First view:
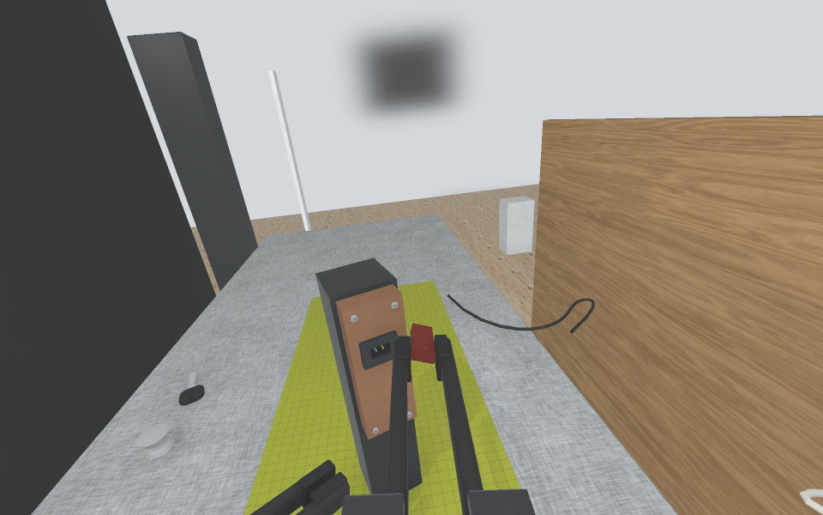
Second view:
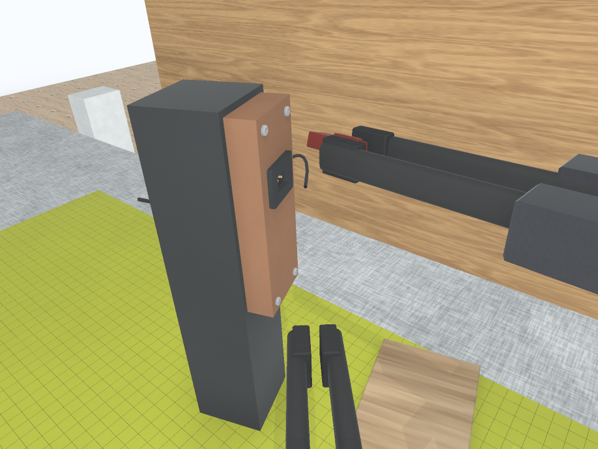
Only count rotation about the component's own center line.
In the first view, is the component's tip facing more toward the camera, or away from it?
Away
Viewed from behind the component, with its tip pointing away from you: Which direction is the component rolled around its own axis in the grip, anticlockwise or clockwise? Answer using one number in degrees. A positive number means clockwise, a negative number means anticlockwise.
15
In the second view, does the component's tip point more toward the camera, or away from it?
Away
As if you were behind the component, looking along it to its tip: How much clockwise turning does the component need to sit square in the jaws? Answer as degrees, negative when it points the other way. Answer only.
-15
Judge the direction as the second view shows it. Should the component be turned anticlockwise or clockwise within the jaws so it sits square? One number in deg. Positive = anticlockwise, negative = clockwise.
15
